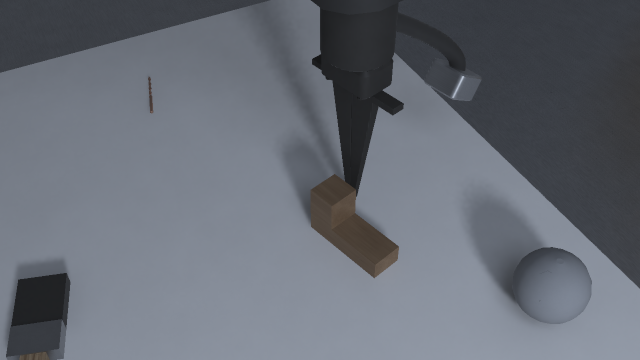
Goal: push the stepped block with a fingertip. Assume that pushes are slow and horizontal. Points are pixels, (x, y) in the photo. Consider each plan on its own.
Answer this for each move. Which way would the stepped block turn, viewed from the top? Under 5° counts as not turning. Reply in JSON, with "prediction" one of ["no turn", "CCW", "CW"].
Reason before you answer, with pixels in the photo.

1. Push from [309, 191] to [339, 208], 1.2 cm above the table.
Center of mass: [346, 224]
Looking along the push, its line passes 1.4 cm left of the center of mass.
Pushing on the left turns it clockwise.
Answer: {"prediction": "CW"}

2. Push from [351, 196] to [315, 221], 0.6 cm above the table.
Center of mass: [346, 224]
Looking along the push, its line passes 2.7 cm right of the center of mass.
Pushing on the right turns it counterclockwise.
Answer: {"prediction": "CCW"}

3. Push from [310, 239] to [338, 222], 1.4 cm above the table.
Center of mass: [346, 224]
Looking along the push, its line passes 0.8 cm left of the center of mass.
Pushing on the left turns it clockwise.
Answer: {"prediction": "CW"}

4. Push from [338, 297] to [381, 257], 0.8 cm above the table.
Center of mass: [346, 224]
Looking along the push, its line passes 3.9 cm right of the center of mass.
Pushing on the right turns it counterclockwise.
Answer: {"prediction": "CCW"}

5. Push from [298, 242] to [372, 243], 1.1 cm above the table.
Center of mass: [346, 224]
Looking along the push, its line passes 1.6 cm right of the center of mass.
Pushing on the right turns it counterclockwise.
Answer: {"prediction": "CCW"}

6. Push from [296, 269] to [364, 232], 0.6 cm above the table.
Center of mass: [346, 224]
Looking along the push, its line passes 0.9 cm right of the center of mass.
Pushing on the right turns it counterclockwise.
Answer: {"prediction": "CCW"}
